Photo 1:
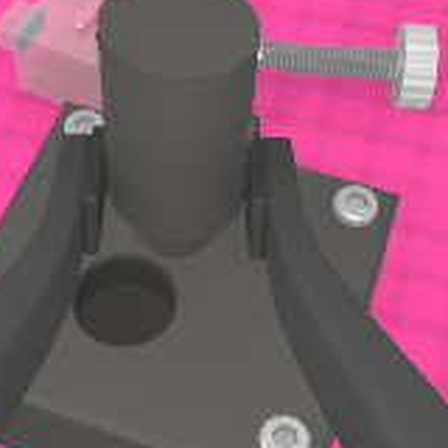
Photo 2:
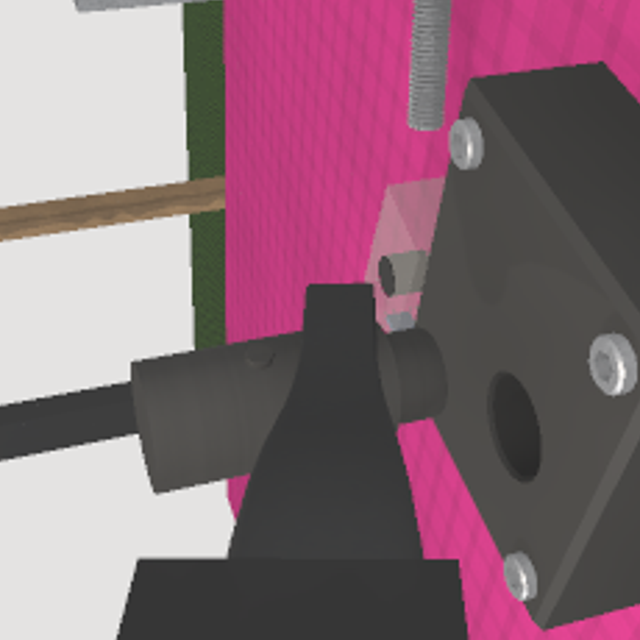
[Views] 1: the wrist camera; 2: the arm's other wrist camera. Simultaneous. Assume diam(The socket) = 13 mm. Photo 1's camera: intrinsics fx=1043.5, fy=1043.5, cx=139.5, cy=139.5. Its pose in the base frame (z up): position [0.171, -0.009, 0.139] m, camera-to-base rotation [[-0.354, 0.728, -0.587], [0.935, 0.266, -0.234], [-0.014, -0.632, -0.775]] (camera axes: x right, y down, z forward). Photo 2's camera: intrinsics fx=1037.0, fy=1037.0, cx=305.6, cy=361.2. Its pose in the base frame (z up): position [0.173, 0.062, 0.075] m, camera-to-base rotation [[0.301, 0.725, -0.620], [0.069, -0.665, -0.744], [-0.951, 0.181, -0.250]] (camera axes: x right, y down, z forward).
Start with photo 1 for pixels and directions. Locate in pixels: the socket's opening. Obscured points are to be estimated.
[124, 298]
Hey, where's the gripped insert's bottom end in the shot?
[174, 222]
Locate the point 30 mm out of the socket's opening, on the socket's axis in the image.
[117, 157]
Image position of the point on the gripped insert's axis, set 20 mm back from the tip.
[176, 122]
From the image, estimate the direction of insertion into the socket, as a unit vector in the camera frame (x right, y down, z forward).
[0.01, 0.63, 0.77]
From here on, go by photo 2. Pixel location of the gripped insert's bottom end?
[429, 371]
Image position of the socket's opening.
[513, 427]
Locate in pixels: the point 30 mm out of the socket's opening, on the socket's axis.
[281, 477]
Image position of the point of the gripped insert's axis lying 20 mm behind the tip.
[274, 402]
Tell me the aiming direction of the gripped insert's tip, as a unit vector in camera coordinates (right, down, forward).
[0.95, -0.18, 0.25]
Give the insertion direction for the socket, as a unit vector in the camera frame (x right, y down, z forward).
[0.95, -0.18, 0.25]
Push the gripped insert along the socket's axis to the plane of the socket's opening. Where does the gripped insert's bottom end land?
[493, 358]
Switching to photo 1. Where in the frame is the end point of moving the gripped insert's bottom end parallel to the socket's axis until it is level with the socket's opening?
[173, 259]
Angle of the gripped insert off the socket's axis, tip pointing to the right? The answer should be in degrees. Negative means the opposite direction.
0.0
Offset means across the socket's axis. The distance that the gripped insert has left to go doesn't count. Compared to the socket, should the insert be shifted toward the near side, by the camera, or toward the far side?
Toward the near side, 6.0 mm.
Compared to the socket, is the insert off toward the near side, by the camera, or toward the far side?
Toward the far side, 6.0 mm.
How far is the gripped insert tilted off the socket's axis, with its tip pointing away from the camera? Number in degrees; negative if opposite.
0.0
